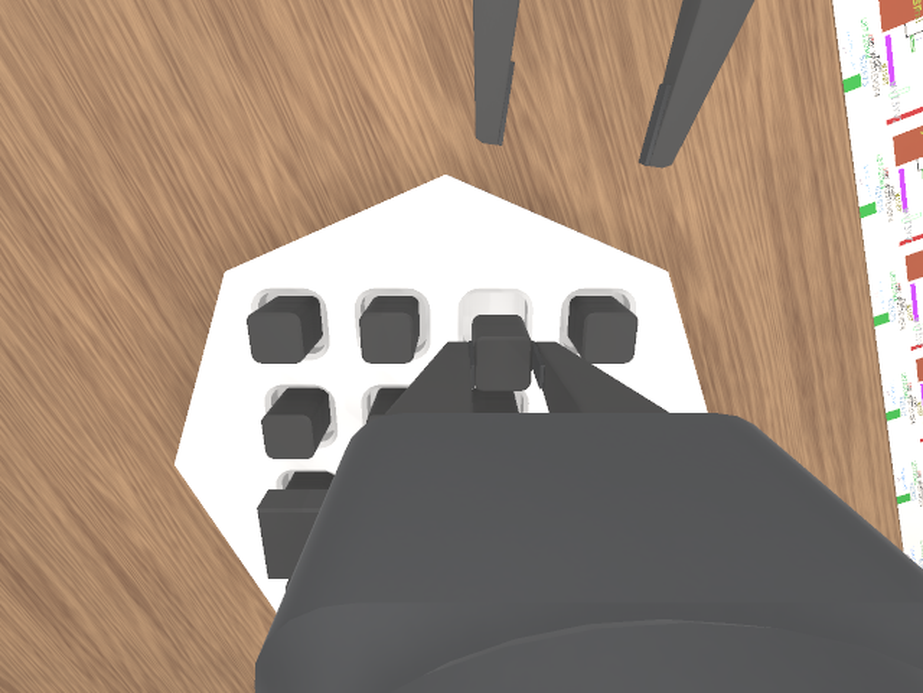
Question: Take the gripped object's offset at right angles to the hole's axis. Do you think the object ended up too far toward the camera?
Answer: No
